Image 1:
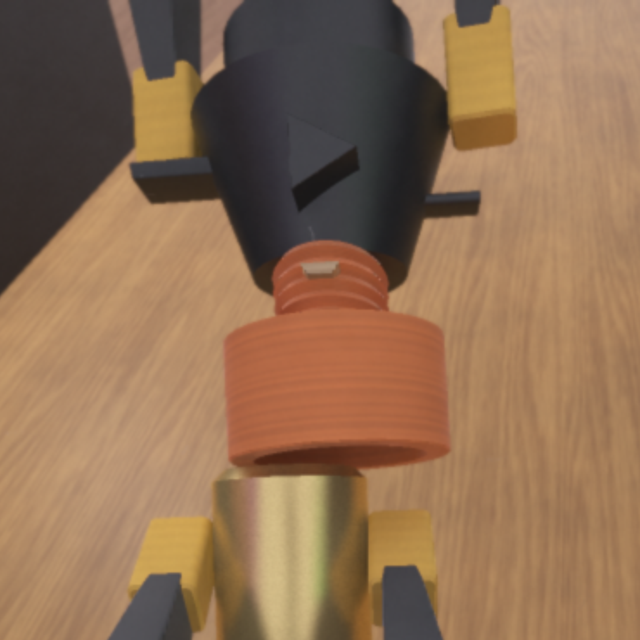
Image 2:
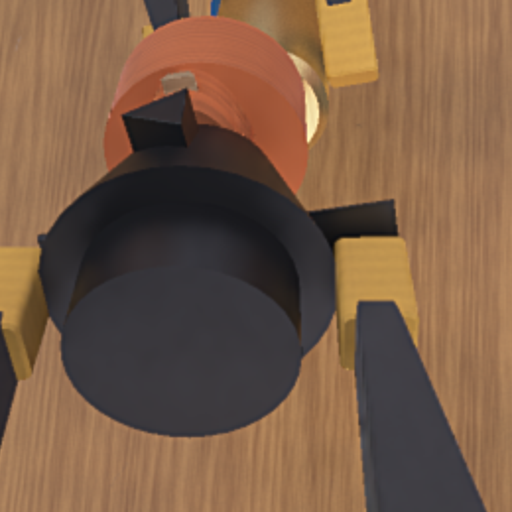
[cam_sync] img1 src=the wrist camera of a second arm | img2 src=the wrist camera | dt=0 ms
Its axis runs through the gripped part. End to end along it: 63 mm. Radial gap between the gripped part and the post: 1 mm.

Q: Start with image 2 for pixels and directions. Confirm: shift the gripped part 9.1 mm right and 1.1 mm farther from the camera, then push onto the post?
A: No. Tilt the gripped part's rear end 2 deg left and 2 deg closer to the camera, pivoting on its leading end. Then make that move, and push it straight on.
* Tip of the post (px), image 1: [289, 469]
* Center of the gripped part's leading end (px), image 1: [340, 458]
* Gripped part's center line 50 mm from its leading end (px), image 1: [323, 131]
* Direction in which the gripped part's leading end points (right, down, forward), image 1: [0.05, 1.00, -0.05]
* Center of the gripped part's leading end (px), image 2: [212, 102]
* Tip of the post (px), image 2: [263, 113]
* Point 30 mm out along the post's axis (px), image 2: [253, 204]
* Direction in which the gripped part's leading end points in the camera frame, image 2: [-0.03, -0.61, 0.79]
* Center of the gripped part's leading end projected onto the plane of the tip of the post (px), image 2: [213, 100]
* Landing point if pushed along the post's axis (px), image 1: [340, 465]
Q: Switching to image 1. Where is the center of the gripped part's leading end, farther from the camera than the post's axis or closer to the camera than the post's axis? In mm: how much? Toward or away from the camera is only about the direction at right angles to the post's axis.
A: Closer, 4.9 mm
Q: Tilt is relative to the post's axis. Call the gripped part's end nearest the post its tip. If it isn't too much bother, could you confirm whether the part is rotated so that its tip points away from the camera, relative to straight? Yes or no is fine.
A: No
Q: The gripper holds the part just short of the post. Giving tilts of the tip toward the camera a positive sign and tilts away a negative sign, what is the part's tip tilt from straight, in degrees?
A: +3°
